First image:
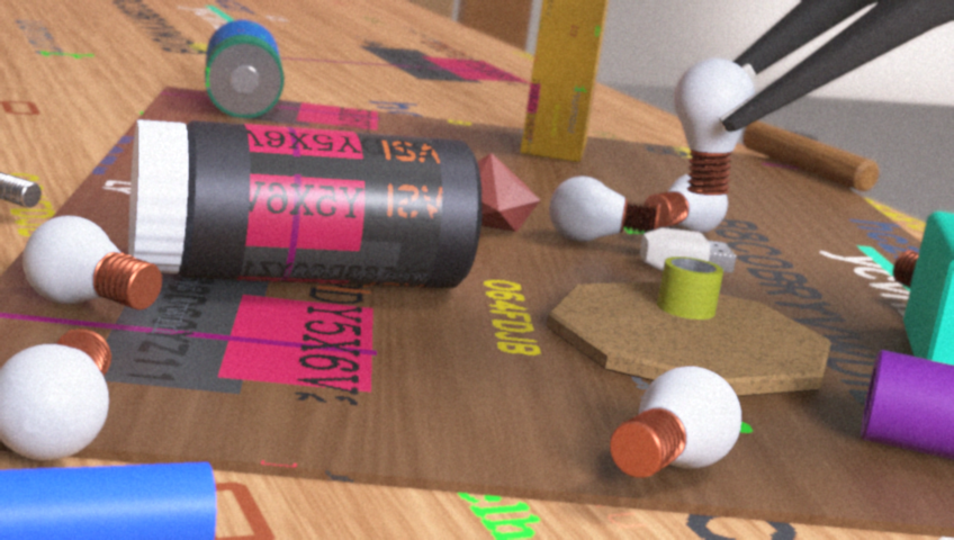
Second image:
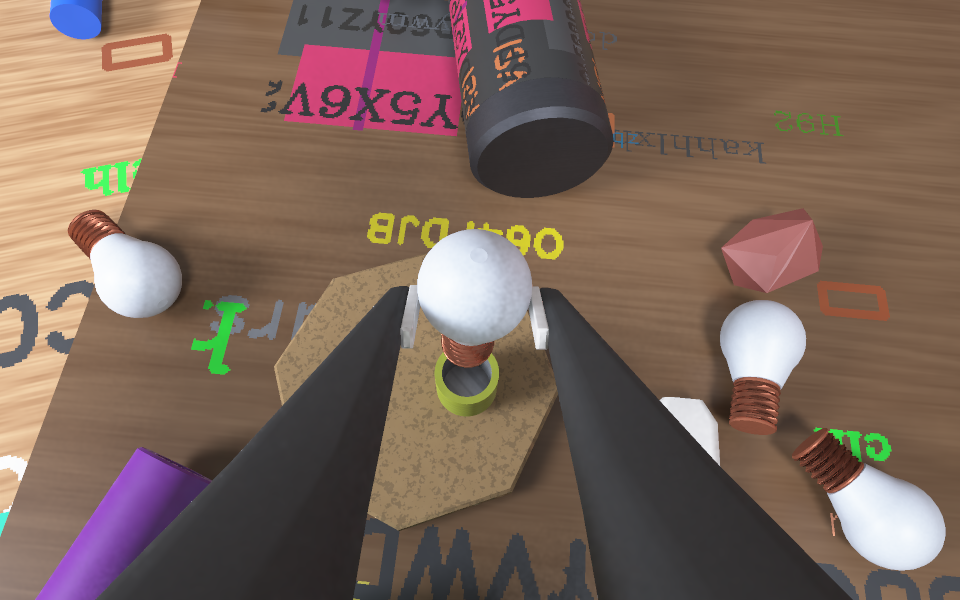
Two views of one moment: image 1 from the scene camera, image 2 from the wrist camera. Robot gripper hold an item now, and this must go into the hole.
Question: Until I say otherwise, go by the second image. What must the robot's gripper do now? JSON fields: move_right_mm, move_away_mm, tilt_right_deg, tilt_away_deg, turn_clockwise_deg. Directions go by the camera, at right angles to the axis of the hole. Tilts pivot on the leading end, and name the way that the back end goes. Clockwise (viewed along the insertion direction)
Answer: {"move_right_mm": -0.1, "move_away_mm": 0.1, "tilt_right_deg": -3, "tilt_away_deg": -6, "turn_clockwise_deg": 0}
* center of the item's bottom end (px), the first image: [707, 191]
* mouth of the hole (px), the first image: [693, 265]
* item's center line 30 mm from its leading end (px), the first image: [715, 82]
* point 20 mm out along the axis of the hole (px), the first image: [706, 196]
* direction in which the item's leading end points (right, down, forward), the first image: [-0.03, 0.97, 0.25]
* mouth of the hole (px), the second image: [466, 372]
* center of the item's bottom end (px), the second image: [467, 344]
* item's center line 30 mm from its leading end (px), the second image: [476, 274]
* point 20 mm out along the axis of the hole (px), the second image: [467, 346]
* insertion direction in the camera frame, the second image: [-0.02, 0.40, 0.91]
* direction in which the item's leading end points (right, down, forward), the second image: [-0.07, 0.49, 0.87]
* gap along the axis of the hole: 21.3 mm
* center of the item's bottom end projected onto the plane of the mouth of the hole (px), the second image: [467, 372]
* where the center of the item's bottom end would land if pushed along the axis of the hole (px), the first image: [694, 265]
